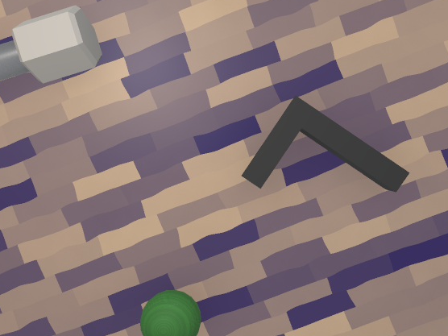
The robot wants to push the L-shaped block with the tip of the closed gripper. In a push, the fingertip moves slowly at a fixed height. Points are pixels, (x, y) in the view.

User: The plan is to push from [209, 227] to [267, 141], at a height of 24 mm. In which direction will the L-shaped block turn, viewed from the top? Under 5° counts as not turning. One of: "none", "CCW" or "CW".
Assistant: CW
